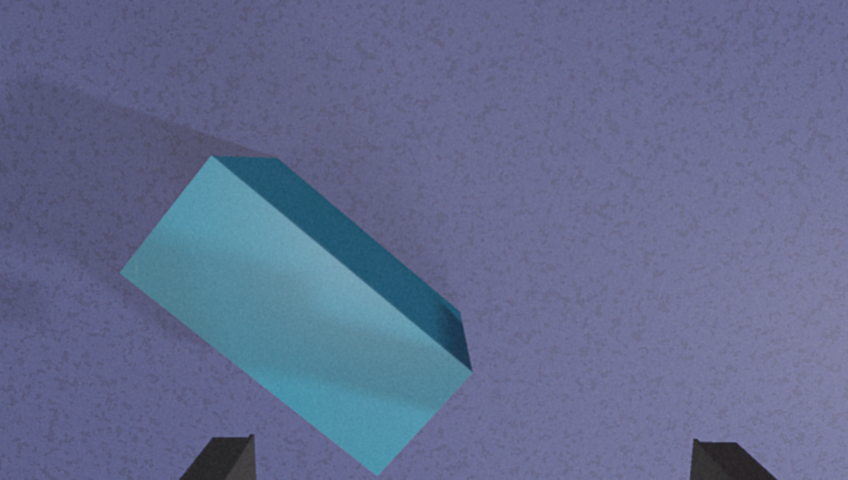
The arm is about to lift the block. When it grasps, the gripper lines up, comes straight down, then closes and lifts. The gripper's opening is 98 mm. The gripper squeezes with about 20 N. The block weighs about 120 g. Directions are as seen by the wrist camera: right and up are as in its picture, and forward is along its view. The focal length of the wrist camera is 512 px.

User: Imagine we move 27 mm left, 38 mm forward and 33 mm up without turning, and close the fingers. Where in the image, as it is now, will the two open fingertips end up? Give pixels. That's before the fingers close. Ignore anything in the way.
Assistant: [208, 295] and [535, 297]

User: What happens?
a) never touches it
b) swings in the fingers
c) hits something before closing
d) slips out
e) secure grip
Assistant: e

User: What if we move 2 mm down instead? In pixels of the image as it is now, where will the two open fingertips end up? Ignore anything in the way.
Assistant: [255, 465] and [690, 470]

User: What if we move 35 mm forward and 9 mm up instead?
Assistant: [294, 377] and [628, 380]

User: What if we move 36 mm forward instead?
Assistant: [295, 407] and [627, 410]

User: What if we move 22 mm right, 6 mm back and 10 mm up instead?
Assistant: [350, 426] and [811, 430]

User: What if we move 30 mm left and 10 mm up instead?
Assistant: [121, 415] and [555, 419]

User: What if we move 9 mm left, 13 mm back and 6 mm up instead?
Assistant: [191, 454] and [682, 460]

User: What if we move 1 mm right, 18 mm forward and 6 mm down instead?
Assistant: [282, 453] and [659, 456]
